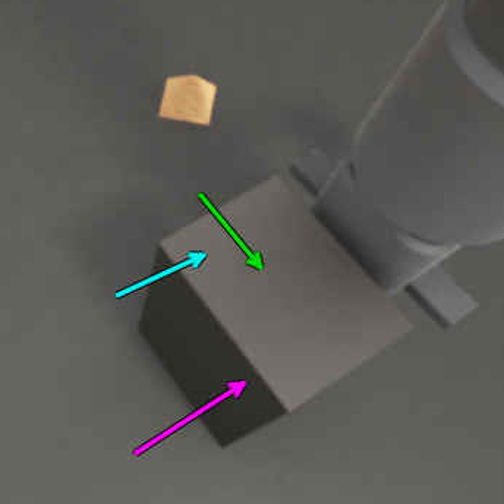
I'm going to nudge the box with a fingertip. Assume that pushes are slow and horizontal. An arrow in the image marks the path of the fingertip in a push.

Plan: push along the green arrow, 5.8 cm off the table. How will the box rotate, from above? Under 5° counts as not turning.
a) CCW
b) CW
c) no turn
b
